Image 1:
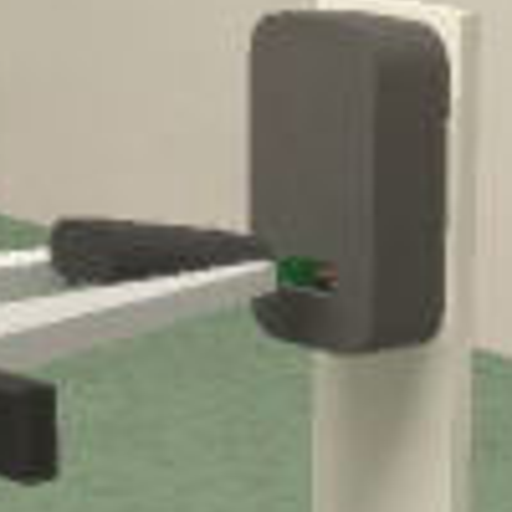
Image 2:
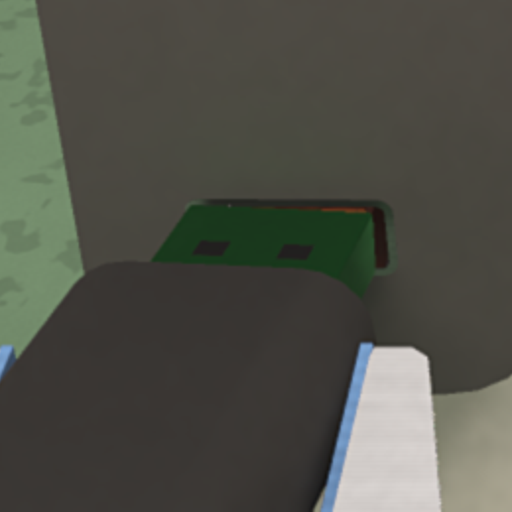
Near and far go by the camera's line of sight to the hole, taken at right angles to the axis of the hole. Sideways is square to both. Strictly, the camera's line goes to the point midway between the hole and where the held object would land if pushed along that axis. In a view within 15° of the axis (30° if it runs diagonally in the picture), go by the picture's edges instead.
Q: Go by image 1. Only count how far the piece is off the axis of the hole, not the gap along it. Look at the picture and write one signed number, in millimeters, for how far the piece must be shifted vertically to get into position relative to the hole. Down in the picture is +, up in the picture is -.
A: +1.2 mm
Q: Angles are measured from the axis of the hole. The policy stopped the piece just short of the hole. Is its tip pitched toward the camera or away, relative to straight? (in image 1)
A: Its tip is pitched toward the camera.
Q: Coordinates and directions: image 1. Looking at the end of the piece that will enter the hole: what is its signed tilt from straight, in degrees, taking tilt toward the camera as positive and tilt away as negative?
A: 2°
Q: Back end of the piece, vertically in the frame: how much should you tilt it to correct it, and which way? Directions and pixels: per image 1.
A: 9°, down
